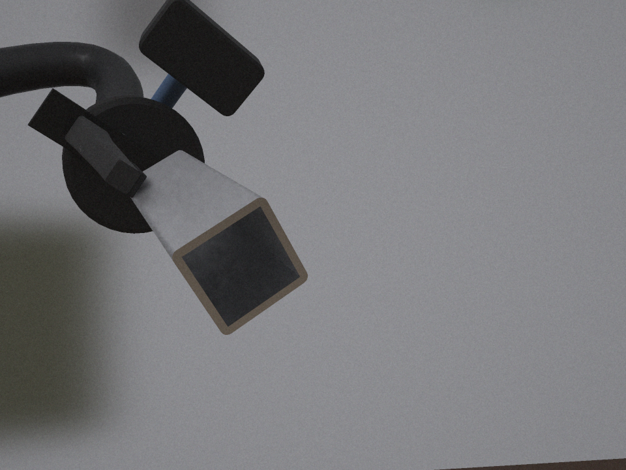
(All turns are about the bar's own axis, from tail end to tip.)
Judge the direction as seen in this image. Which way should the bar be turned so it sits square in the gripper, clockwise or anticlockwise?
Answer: Anticlockwise
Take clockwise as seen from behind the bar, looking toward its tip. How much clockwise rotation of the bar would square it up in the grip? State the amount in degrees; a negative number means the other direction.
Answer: 25
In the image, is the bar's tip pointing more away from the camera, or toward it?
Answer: Toward
